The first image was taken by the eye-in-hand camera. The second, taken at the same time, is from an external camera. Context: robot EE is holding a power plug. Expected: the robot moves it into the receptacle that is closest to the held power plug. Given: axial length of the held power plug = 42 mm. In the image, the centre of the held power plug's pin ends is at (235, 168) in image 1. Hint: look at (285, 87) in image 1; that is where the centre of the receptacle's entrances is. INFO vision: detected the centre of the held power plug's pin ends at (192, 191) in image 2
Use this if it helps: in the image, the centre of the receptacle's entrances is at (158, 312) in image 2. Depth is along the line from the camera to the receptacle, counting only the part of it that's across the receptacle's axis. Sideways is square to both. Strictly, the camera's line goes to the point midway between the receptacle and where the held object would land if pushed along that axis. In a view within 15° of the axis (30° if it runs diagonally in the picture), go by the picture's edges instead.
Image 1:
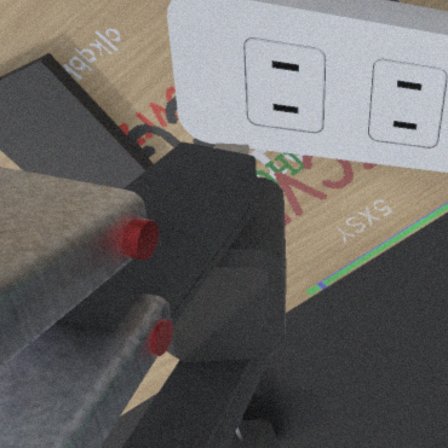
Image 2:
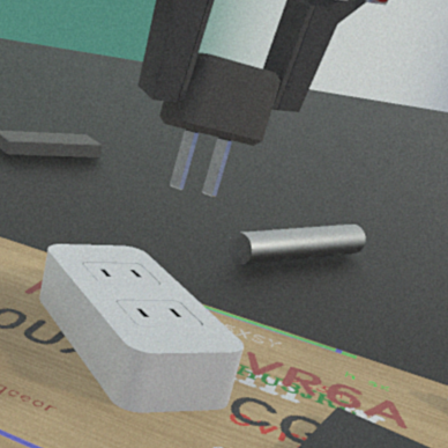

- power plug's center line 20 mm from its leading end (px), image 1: (229, 230)
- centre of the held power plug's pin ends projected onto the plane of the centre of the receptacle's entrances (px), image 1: (273, 86)
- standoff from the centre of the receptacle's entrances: 45.9 mm
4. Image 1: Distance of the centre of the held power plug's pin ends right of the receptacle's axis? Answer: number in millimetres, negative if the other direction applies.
-3.0
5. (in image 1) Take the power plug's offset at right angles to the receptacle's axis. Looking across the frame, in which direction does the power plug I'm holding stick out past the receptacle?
To the left.
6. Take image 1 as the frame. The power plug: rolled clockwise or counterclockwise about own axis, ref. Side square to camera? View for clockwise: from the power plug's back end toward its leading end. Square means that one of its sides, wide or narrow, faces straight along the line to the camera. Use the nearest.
counterclockwise
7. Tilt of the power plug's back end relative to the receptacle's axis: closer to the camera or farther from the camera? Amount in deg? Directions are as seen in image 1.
5° farther
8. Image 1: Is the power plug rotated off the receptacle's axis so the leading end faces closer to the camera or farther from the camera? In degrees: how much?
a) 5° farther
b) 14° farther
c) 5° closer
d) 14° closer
c
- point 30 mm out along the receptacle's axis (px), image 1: (264, 137)
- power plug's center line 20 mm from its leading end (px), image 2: (209, 131)
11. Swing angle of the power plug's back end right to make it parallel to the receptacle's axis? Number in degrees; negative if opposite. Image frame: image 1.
-11
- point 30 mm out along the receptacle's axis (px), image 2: (177, 233)
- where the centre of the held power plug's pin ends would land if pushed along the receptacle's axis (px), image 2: (163, 317)
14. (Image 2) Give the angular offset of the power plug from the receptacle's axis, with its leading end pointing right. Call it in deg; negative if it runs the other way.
-3
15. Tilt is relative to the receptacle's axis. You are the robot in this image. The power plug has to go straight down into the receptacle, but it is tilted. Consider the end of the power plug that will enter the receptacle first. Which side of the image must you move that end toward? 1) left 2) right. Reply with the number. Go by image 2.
2
